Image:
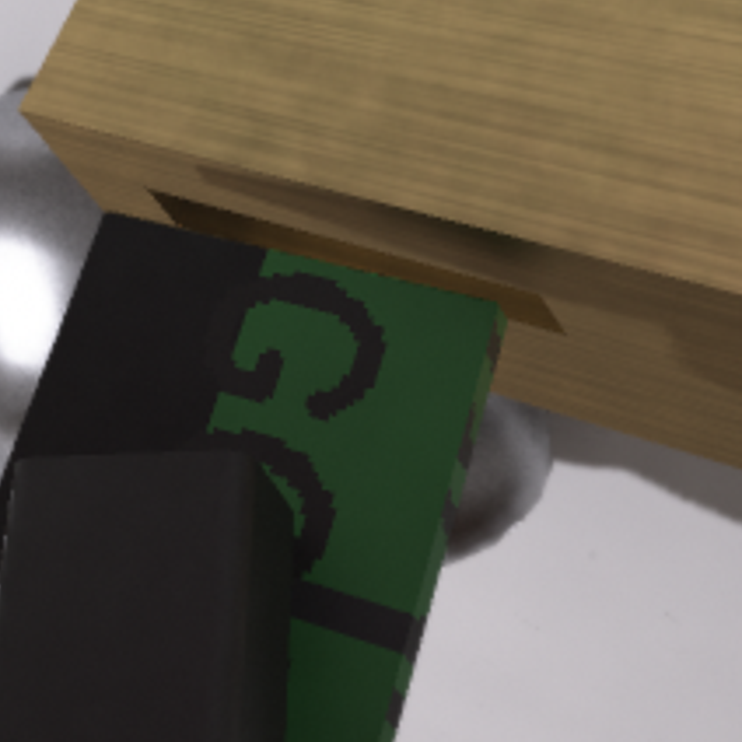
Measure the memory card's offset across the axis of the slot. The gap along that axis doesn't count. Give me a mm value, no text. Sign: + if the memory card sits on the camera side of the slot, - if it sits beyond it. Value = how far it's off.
3.7
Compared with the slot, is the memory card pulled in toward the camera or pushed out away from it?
Pulled in
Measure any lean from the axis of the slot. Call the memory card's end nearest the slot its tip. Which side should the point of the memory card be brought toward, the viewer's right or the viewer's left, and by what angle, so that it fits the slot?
The viewer's right, 5.3°
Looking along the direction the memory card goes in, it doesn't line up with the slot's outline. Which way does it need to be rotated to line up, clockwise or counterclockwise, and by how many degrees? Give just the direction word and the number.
counterclockwise 6.9
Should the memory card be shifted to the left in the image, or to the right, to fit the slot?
It should be shifted to the right.
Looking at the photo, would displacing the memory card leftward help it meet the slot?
No
